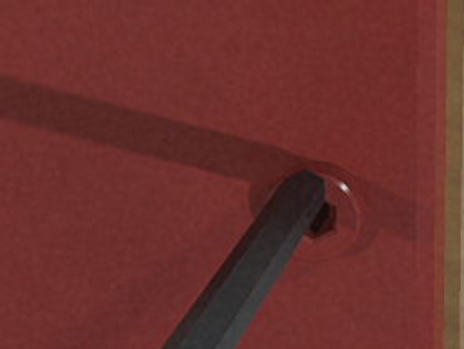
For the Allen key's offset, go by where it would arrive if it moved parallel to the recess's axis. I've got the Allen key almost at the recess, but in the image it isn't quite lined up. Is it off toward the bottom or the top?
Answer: top
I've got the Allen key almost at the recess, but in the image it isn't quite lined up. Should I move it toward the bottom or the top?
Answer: bottom
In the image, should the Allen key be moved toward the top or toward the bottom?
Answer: Bottom
